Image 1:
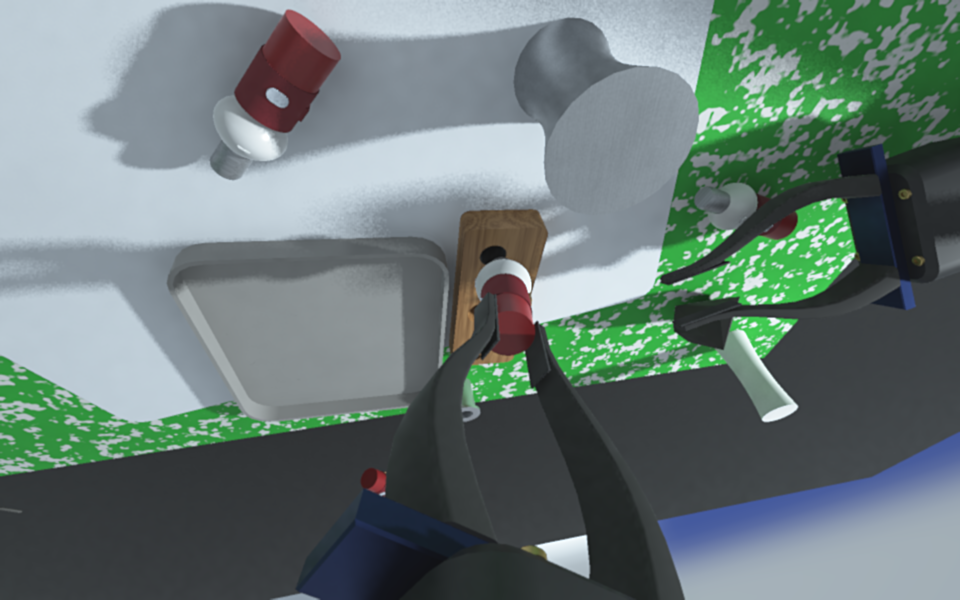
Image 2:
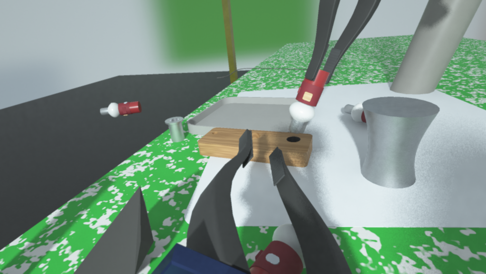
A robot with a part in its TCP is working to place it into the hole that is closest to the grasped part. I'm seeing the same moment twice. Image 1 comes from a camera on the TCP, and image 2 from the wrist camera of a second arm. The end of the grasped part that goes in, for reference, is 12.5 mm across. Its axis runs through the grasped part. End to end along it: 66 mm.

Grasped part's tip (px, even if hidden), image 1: [501, 267]
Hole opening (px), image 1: [493, 255]
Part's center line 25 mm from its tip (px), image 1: [503, 287]
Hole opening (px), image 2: [293, 139]
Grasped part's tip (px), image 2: [293, 131]
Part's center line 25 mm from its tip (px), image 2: [302, 109]
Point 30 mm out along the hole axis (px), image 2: [293, 112]
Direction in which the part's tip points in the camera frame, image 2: [-0.31, 0.89, 0.32]
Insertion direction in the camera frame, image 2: [0.09, 0.91, 0.40]
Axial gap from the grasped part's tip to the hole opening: 10 mm
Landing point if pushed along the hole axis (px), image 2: [293, 140]
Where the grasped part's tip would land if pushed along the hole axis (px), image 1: [497, 254]
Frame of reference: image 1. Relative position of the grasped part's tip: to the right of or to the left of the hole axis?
Right
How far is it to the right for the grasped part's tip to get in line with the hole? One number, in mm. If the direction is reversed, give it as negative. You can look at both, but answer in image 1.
-2
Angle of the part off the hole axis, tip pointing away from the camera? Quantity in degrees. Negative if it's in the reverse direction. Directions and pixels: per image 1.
+23
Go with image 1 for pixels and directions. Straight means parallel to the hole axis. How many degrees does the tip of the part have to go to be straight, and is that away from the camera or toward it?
23°, toward the camera
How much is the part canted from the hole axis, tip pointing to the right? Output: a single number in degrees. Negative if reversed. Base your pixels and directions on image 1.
+4
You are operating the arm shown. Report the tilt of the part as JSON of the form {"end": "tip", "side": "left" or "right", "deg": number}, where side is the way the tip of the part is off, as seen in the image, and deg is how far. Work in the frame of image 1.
{"end": "tip", "side": "right", "deg": 4}
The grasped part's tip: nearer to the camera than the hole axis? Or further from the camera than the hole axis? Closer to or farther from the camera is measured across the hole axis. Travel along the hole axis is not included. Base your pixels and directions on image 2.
Nearer
